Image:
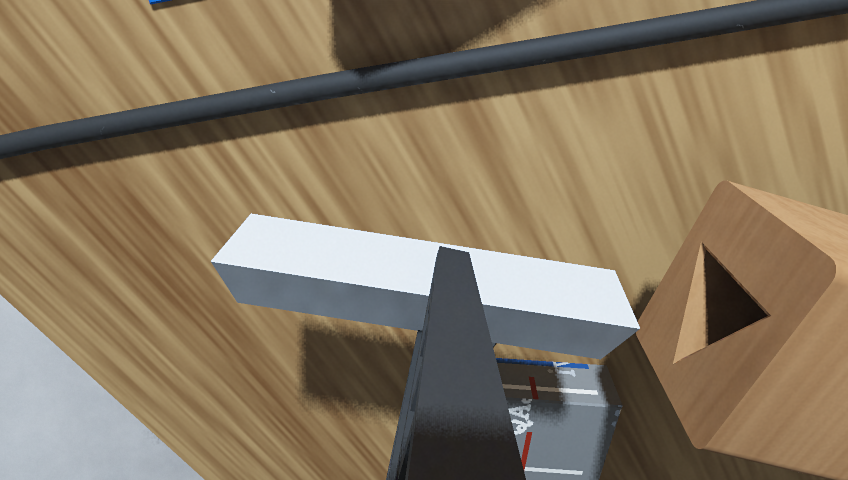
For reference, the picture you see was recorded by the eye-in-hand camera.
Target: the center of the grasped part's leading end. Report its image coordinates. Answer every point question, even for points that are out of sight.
(617, 319)
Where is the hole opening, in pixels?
(710, 306)
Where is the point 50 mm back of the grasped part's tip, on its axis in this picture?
(391, 283)
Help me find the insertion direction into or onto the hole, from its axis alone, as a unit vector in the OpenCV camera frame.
[0.96, 0.25, 0.09]
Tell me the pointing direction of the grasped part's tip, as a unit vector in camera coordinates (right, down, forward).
[0.99, 0.15, 0.00]
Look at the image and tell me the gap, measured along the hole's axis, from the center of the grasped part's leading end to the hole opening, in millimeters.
17 mm
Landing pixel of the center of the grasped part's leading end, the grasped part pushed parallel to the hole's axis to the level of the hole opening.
(689, 337)
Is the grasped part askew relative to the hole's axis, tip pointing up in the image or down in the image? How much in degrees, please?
up, 6°
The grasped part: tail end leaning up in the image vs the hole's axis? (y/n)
no
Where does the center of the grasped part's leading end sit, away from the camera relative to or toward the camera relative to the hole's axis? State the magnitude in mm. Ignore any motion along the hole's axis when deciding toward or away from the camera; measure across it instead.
away, 4 mm
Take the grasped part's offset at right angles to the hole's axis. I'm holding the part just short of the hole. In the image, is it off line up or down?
down
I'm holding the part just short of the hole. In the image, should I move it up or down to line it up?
up
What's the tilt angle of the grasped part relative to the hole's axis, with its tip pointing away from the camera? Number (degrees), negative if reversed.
-5
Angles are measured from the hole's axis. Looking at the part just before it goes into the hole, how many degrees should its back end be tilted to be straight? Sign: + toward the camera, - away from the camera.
+5°
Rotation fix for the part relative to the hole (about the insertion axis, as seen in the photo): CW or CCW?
CCW
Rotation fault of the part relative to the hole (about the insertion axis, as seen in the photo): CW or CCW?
CW
